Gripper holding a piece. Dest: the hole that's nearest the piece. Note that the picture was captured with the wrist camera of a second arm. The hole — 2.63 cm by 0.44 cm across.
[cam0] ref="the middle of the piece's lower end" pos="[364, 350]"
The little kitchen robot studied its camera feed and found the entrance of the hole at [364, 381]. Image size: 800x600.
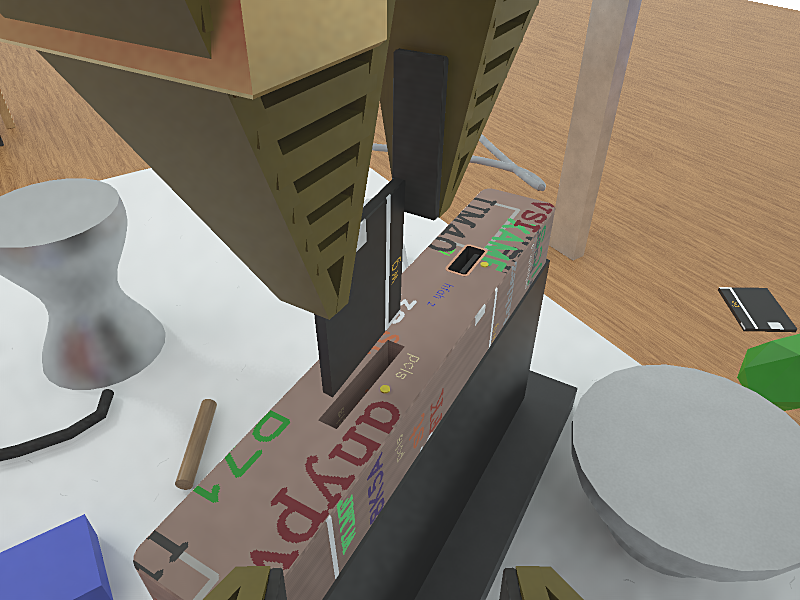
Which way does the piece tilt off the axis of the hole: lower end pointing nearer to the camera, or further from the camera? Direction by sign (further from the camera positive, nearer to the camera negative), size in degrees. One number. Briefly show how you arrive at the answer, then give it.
Lower end at [364, 350]
30 mm back along its center line: [360, 226]
If it were straight, that would be at [356, 213]
The difference has a component of 12.5 px nearer to the camera
At about 3.31 px/mm, that's 12.5 / 3.31 = 3.8 mm
Its rear end leans asin(3.8 / 30) = 7° that way, so its lower end points further from the camera
Final answer: 7

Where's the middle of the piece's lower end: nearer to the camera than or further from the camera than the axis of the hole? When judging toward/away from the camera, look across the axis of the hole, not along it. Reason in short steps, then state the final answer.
Lower end at [364, 350], hole at [364, 381]
Gap along the axis ≈ 11.1 mm
Pushed straight in, it lands at [366, 390]
Its miss has a component of 10.1 px nearer to the camera
Scale that way ≈ 3.61 px/mm
Offset = 10.1 / 3.61 = 2.8 mm
Final answer: nearer
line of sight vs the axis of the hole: 44°
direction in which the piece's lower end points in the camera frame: [-0.02, 0.70, 0.72]
